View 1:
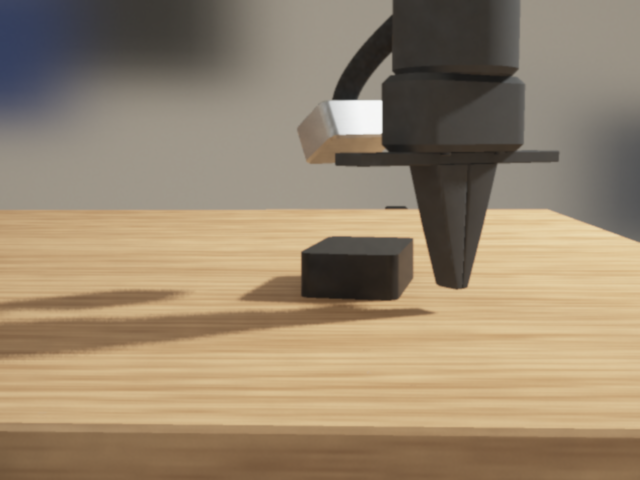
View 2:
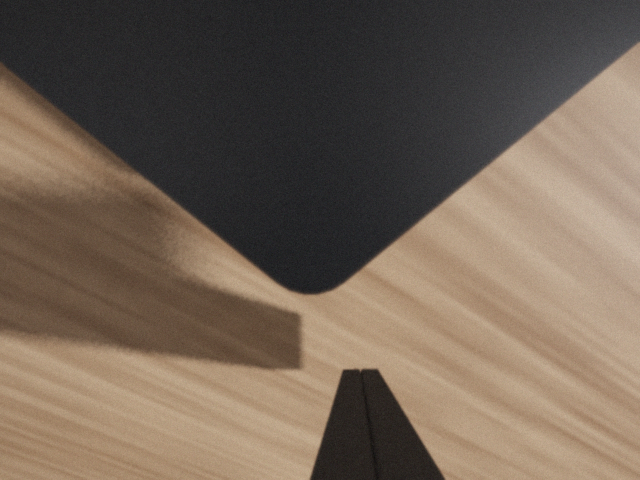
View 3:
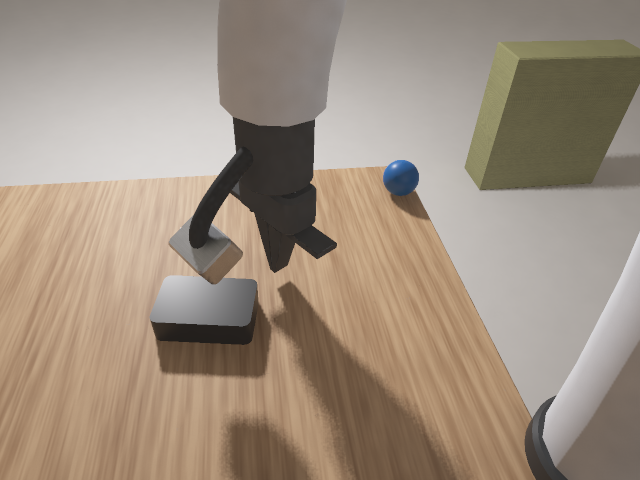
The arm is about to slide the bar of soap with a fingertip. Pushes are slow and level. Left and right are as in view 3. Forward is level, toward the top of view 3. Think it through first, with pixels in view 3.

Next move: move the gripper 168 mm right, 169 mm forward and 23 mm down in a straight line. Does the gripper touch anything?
Path of the gripper's tip: (279, 267) to (421, 190)
Height above the table: 11 mm to -12 mm
After 115 mm, a finger hits the table at (351, 226).
Answer: Yes.
